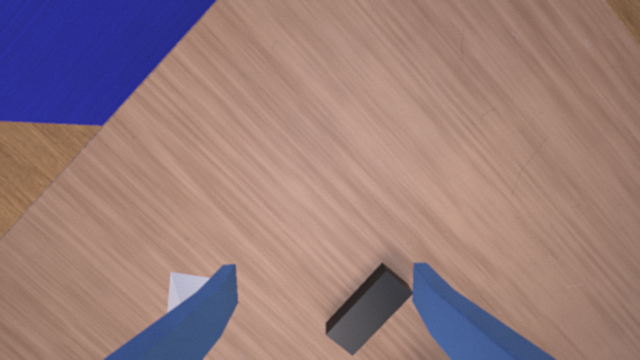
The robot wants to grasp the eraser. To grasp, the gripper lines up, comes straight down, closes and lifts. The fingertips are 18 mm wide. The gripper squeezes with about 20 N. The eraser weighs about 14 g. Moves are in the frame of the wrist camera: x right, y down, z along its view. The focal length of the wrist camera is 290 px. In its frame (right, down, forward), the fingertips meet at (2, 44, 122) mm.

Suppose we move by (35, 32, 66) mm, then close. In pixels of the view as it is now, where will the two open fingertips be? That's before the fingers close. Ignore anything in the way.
(320, 297) and (434, 296)

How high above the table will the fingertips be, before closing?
8 mm

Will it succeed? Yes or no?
Yes

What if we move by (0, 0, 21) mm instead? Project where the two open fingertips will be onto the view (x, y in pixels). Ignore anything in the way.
(249, 268) and (398, 267)

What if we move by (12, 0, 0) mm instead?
(264, 284) and (440, 282)

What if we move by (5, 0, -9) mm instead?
(243, 292) and (432, 290)

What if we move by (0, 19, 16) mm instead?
(246, 312) and (402, 310)

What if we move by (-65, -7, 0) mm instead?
(84, 266) and (259, 264)

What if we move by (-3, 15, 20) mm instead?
(242, 300) and (392, 299)

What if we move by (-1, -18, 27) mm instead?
(250, 231) and (394, 229)

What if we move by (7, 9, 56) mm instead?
(274, 266) and (395, 265)
